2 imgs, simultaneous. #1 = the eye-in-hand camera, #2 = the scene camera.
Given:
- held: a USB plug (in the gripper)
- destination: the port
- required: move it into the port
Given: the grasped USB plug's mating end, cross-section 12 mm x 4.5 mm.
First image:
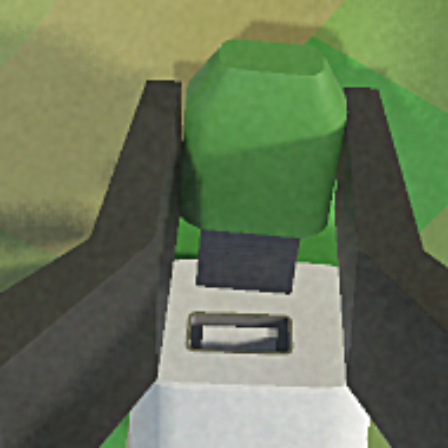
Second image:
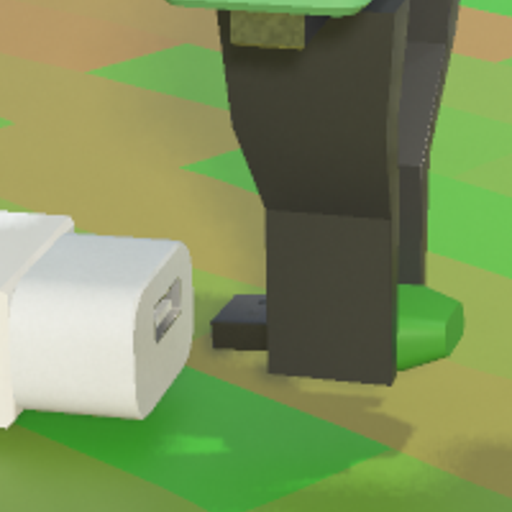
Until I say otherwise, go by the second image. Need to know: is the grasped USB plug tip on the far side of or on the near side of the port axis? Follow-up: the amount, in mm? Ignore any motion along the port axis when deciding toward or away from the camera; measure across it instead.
0 mm
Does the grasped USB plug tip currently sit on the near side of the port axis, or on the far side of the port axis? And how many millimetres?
0 mm
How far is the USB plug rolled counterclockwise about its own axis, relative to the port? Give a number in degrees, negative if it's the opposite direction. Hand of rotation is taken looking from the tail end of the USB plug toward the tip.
-1
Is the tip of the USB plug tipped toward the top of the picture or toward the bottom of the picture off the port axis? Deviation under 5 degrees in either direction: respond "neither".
neither
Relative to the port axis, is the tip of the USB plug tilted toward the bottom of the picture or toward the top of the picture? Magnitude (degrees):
down, 2 degrees
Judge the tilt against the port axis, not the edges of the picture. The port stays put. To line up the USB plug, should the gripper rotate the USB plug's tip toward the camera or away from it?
Rotate the tip 4° toward the camera.
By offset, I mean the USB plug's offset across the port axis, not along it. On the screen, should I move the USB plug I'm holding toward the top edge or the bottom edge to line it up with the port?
top
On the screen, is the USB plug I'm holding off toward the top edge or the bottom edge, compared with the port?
bottom
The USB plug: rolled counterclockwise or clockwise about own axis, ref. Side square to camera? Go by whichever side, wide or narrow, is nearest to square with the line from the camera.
counterclockwise
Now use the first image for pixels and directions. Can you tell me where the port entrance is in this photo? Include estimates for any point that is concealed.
(239, 333)
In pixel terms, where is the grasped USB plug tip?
(244, 276)
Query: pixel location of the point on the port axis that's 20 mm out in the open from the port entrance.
(246, 213)
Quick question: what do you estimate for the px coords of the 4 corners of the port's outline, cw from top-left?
(191, 314), (289, 317), (289, 352), (188, 348)
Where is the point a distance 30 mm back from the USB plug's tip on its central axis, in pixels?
(267, 91)
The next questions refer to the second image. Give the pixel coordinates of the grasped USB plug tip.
(223, 321)
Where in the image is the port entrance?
(167, 310)
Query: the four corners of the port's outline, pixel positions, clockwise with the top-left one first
(178, 278), (180, 311), (156, 342), (154, 308)
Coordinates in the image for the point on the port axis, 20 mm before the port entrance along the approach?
(298, 320)
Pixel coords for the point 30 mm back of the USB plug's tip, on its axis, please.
(421, 327)
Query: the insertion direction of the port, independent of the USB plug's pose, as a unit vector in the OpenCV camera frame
[-0.95, -0.04, 0.31]
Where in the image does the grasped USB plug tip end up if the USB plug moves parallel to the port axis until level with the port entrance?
(167, 316)
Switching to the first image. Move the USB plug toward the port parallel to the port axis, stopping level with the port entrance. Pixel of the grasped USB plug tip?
(241, 326)
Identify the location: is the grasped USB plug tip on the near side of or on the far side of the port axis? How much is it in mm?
far side, 1 mm
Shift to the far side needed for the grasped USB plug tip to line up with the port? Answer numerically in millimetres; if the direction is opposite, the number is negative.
-1
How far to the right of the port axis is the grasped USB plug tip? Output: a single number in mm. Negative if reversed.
0
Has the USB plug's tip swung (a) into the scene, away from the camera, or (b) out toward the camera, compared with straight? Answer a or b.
a
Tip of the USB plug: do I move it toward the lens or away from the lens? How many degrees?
Toward the lens, 4°
